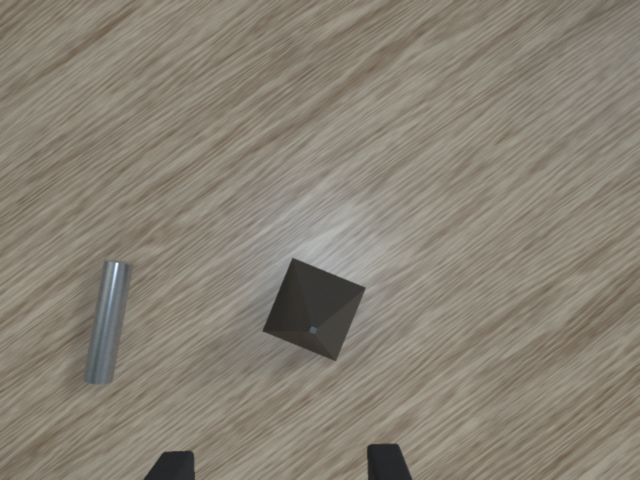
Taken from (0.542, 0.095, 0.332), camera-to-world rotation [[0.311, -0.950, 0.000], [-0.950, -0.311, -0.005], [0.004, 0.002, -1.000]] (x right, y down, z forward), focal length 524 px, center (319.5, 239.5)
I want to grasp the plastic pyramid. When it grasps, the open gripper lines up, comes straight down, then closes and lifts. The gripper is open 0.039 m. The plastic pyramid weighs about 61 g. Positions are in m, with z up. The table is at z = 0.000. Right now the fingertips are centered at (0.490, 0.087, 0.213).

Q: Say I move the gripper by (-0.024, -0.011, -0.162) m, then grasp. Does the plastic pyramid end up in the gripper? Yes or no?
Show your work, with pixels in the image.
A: Open fingertips: (271, 387) and (344, 384)
Their height above the table: 0.052 m
Way in: clear.
Between the pads: nothing. They close 0.019 m to the side of it.
Answer: No
